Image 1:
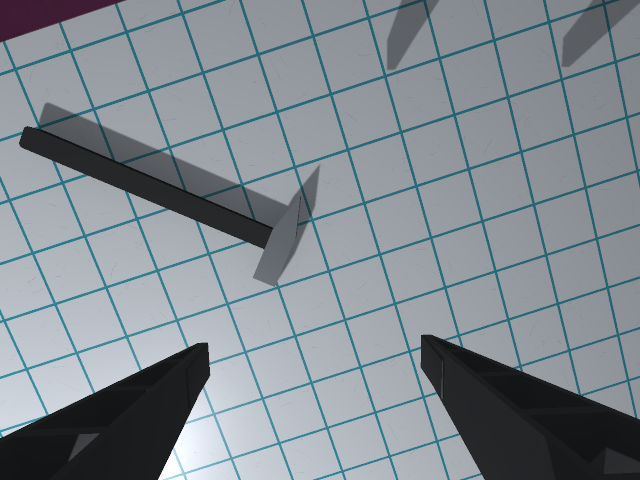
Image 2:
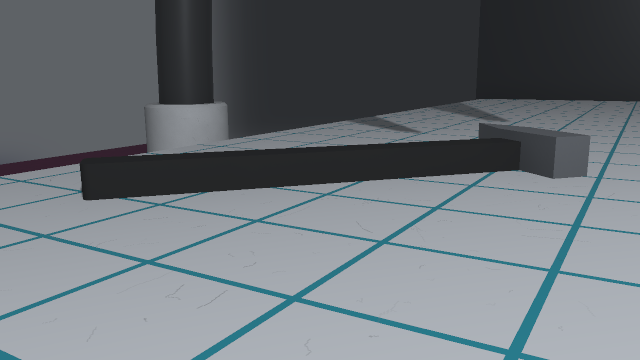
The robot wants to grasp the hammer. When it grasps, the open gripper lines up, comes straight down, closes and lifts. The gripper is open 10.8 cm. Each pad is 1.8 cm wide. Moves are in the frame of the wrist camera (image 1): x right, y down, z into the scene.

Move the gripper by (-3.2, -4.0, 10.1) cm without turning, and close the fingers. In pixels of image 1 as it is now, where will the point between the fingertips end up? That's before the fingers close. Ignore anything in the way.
(278, 262)

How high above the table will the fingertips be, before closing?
2.3 cm

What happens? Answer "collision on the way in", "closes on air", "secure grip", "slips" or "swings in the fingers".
closes on air
